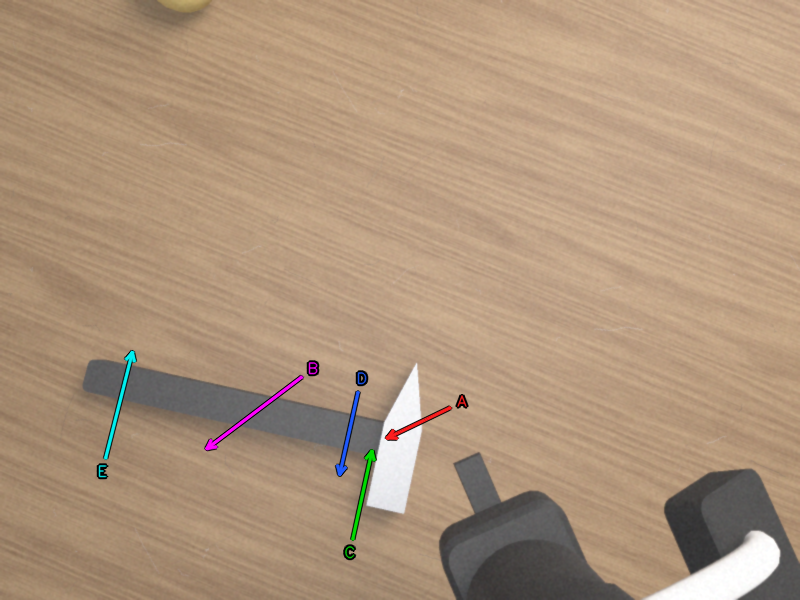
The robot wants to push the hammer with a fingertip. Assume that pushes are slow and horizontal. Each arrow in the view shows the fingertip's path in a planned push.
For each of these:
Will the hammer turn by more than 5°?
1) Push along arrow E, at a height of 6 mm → Yes
